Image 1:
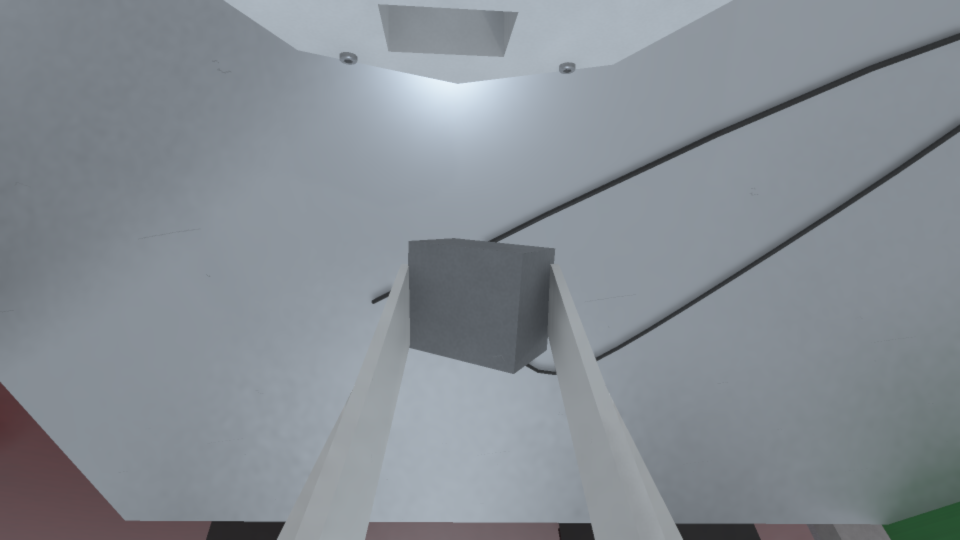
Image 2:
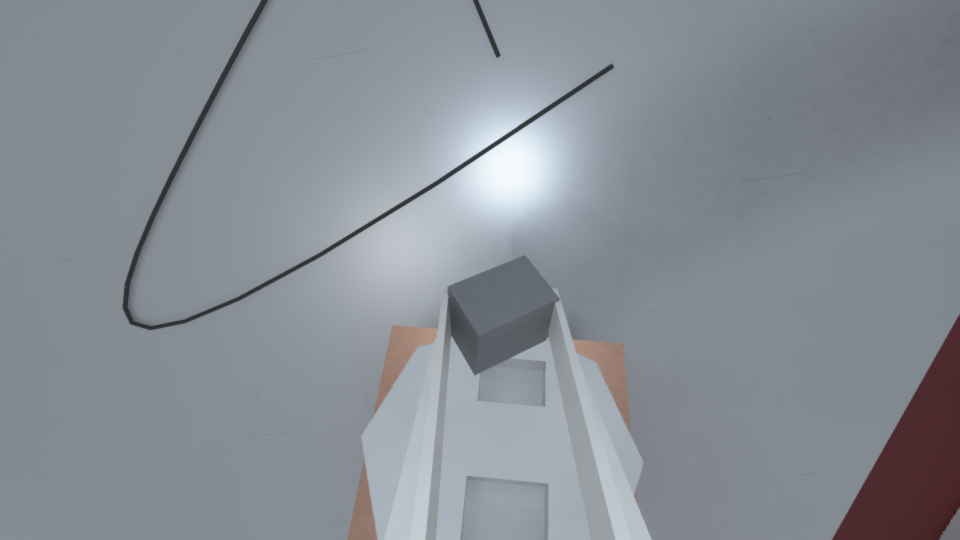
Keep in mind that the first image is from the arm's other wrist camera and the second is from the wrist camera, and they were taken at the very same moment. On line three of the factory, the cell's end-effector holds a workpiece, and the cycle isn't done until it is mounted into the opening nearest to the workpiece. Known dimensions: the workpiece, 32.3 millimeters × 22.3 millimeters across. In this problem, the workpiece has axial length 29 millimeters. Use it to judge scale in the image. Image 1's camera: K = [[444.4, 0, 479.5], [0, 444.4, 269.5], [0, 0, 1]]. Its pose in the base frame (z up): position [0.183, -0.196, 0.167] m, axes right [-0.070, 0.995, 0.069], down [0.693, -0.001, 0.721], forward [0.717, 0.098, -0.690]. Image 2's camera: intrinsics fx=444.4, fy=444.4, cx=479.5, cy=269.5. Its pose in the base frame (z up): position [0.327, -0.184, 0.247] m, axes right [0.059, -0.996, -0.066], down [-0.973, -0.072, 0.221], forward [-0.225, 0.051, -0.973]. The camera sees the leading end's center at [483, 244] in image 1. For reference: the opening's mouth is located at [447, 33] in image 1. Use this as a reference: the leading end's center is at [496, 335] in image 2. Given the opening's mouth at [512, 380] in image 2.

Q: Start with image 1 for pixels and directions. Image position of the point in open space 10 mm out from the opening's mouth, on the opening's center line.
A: [447, 71]
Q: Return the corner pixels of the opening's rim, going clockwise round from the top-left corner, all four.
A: [377, 4], [518, 12], [503, 56], [388, 51]
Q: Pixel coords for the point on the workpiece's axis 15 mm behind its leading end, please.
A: [480, 300]
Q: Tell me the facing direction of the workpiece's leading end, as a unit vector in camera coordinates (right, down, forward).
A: [0.06, -0.99, -0.14]
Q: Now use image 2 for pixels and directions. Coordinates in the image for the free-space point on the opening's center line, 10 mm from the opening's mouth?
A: [513, 374]
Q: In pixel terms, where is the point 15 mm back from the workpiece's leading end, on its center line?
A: [500, 314]
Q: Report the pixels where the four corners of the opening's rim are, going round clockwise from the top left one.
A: [481, 355], [545, 361], [545, 406], [477, 400]
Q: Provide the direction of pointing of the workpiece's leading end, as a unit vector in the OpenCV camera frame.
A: [-0.05, 0.63, 0.77]
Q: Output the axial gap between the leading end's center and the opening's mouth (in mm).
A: 55.2 mm
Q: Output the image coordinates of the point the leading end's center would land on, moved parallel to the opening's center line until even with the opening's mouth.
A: [493, 379]
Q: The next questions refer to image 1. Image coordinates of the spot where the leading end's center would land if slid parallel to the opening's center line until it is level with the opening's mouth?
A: [483, 35]
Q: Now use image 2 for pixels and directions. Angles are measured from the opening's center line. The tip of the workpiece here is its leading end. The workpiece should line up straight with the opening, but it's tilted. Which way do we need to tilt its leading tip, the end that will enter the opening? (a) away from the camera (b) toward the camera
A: a
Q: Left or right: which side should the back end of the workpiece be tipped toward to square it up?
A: Left
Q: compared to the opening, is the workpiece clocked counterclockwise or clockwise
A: counterclockwise
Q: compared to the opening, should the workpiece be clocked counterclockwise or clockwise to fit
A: clockwise
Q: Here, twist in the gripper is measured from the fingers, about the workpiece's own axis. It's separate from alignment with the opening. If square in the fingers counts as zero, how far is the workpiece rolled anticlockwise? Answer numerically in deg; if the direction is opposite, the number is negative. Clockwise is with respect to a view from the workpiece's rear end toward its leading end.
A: 28.6
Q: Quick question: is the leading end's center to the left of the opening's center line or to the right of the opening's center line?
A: Left
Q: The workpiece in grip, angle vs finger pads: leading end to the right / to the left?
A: Left
